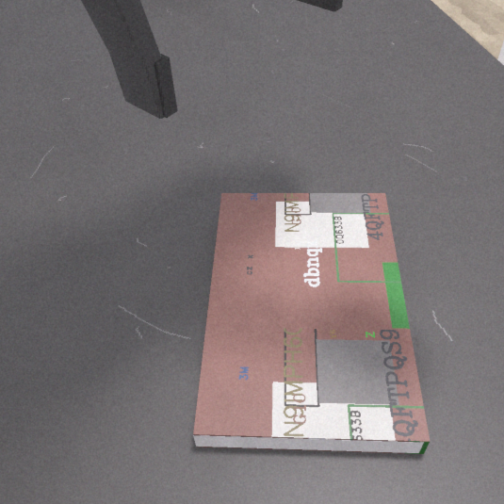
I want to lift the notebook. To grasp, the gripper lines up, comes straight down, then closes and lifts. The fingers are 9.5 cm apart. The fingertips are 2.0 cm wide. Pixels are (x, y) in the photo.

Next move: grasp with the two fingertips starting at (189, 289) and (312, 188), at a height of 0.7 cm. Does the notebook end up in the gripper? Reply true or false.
false
